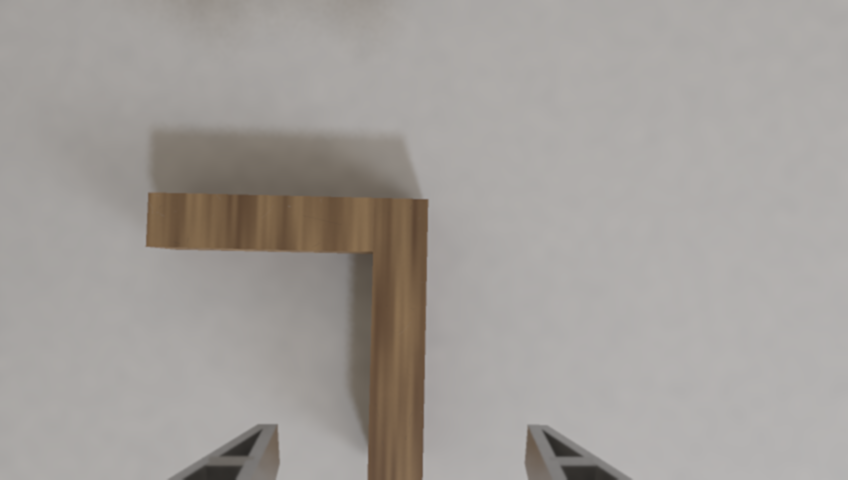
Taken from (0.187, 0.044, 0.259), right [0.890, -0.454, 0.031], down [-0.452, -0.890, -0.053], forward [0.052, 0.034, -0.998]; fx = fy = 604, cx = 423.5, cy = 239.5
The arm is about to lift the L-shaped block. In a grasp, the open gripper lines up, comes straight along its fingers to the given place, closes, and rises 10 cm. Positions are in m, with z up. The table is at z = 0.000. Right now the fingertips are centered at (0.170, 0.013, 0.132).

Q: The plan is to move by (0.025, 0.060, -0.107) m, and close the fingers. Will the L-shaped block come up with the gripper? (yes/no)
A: no

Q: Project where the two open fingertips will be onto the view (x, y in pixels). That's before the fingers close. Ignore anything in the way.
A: (326, 194) and (457, 196)

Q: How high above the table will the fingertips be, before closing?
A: 0.025 m

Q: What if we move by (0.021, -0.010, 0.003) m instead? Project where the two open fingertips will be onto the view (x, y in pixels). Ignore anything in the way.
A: (390, 441) and (640, 442)

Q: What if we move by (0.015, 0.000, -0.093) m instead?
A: (369, 351) and (510, 352)

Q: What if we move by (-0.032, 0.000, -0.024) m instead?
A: (180, 477) and (391, 477)
